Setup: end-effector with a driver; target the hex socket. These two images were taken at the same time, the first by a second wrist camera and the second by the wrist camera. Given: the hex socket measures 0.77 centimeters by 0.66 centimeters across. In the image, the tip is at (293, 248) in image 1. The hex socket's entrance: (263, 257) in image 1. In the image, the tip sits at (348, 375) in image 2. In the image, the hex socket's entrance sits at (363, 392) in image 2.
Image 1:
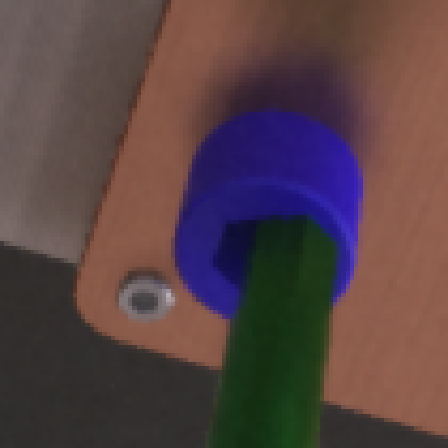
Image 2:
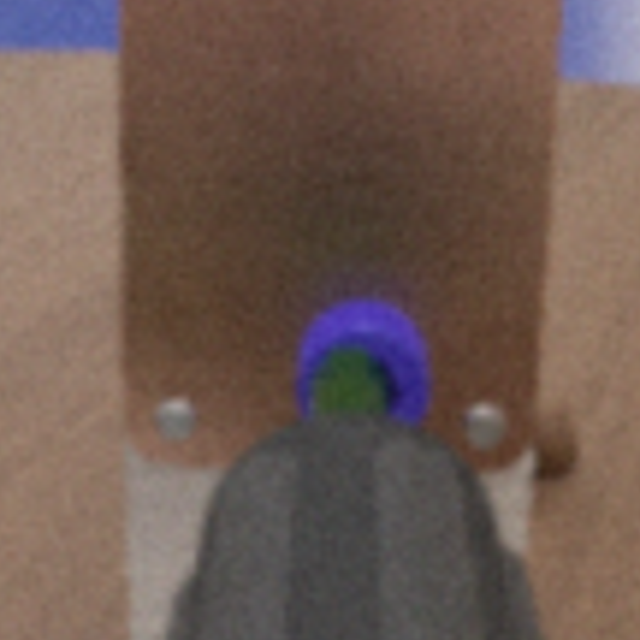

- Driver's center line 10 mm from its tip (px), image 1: (279, 335)
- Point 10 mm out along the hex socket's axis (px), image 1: (249, 344)
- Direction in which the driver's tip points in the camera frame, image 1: [0.01, -0.51, 0.86]
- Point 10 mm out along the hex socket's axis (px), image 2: (365, 427)
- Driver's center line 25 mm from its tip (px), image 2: (349, 472)
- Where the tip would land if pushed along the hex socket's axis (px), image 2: (348, 374)
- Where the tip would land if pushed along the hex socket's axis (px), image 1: (293, 247)
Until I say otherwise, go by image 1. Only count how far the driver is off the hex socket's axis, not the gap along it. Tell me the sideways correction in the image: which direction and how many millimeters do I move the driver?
Left, 2.0 mm
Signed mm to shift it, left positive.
2.0 mm
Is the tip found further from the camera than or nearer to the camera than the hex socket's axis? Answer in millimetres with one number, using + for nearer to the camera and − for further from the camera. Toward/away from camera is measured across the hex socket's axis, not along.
+1.2
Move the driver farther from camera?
Yes
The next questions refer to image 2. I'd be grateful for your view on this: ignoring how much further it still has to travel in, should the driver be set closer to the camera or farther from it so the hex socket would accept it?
farther
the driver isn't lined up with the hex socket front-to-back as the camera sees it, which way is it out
forward, toward the camera
